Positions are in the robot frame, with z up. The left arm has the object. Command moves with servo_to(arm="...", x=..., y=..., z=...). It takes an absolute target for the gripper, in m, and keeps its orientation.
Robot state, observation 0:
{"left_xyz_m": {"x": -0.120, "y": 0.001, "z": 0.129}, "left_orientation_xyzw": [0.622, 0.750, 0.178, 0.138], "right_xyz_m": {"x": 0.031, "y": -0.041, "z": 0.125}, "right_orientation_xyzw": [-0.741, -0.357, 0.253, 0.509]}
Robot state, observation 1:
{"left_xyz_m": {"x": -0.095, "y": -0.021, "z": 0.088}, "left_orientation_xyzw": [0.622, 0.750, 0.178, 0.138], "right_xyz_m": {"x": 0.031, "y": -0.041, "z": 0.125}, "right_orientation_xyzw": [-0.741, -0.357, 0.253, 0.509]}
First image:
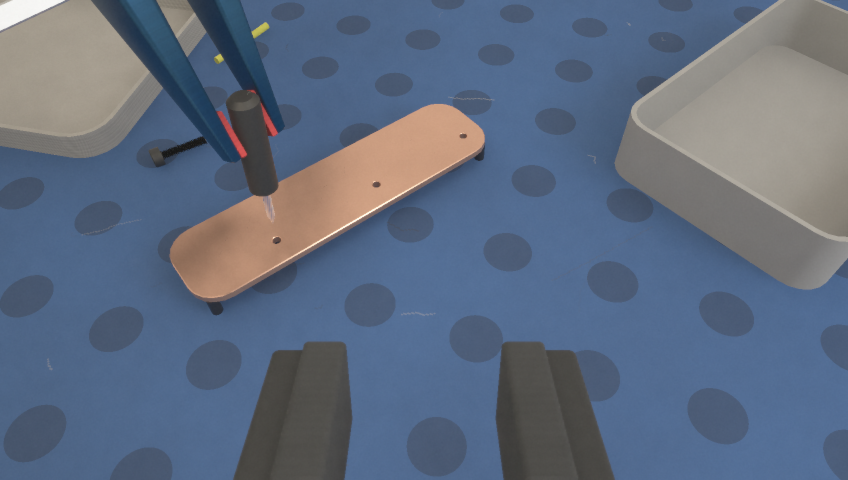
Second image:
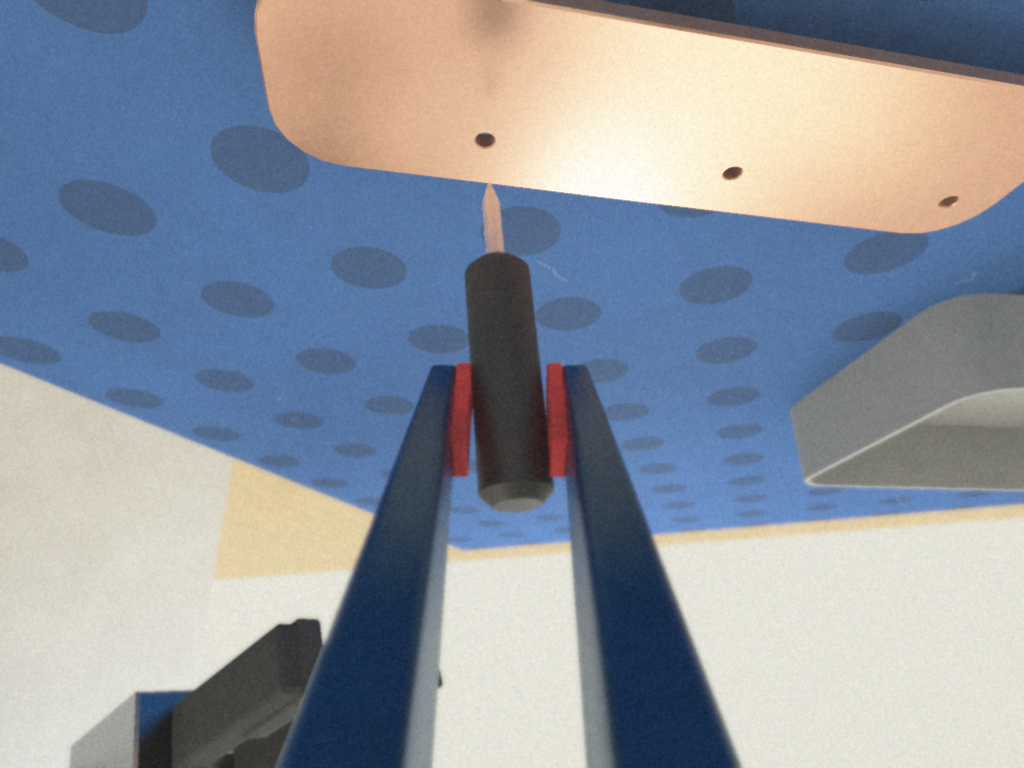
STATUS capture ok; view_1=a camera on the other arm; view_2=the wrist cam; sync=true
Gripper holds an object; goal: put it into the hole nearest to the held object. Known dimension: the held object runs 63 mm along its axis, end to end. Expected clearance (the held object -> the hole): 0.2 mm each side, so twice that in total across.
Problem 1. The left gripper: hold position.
servo_to(arm="left", x=-0.095, y=-0.021, z=0.088)
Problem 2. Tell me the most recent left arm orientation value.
[0.622, 0.750, 0.178, 0.138]
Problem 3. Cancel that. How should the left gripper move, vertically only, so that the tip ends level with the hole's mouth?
servo_to(arm="left", x=-0.095, y=-0.021, z=0.077)
